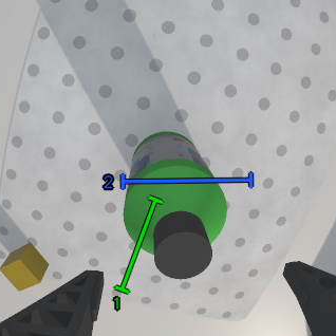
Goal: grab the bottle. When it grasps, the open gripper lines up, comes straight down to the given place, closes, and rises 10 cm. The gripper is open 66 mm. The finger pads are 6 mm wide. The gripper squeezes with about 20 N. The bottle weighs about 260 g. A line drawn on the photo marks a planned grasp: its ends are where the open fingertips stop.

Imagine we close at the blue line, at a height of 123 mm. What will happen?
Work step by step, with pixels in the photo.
Open fingertips: (122, 181) and (250, 179)
Way in: clear.
Between the pads: nothing. They close 14 mm to the side of it.
Answer: The fingers miss it, and close on air.
